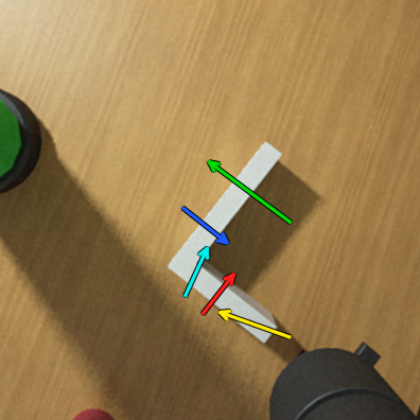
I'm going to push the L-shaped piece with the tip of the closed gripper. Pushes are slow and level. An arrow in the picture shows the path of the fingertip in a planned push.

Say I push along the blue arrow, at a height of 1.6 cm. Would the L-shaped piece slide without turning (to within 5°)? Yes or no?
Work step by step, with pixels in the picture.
The push goes from (183, 208) to (226, 242).
In the picture, it goes mostly right.
The center of mass is at (226, 243).
The push's line passes through the center of mass.
Pushing right, through the center of mass, slides it with almost no turn.
Answer: Yes
